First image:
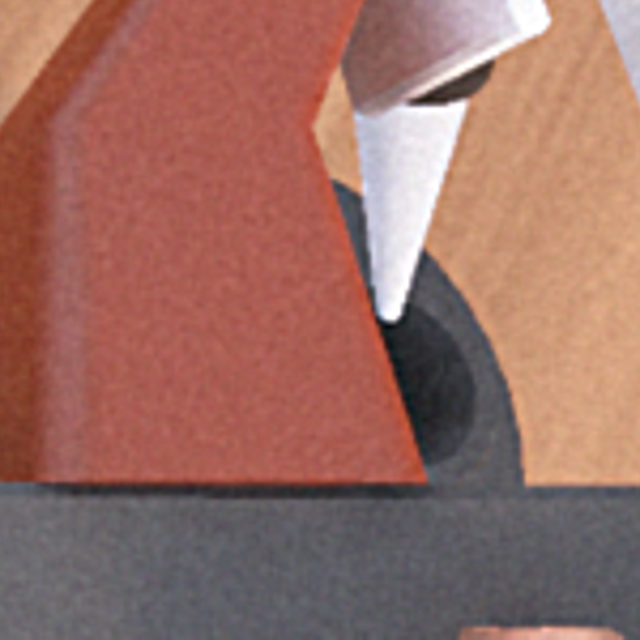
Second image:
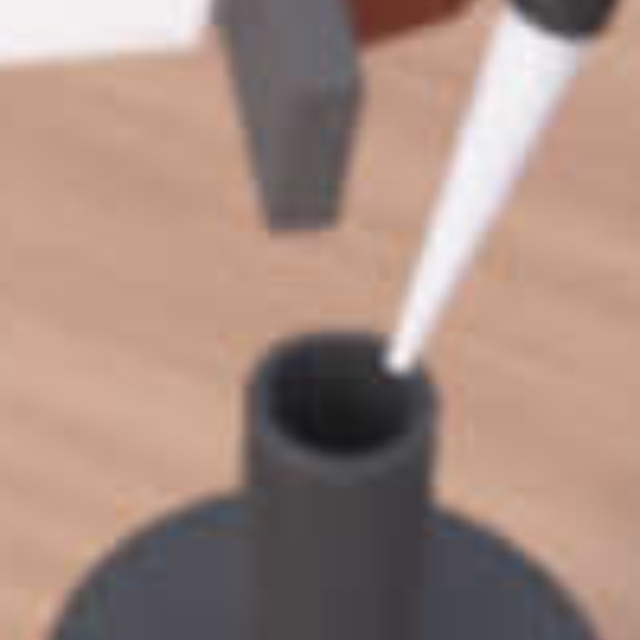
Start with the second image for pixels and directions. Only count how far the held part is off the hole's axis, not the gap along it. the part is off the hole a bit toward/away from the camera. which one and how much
away, 1.1 mm

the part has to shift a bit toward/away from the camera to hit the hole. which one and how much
toward, 1.1 mm

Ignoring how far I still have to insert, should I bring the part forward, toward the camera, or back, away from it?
I should bring it forward.

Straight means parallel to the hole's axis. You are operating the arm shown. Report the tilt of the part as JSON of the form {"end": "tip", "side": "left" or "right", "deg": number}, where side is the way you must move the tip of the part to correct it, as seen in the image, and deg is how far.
{"end": "tip", "side": "right", "deg": 17}

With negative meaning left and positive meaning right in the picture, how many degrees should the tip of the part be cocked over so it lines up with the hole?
17°

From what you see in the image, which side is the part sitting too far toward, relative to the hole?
The right

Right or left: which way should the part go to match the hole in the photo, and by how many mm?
Left, 4.8 mm

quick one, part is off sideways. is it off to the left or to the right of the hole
to the right

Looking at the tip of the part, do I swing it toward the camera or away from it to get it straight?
Away

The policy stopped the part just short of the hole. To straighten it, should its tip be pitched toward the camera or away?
Its tip should be pitched away from the camera.
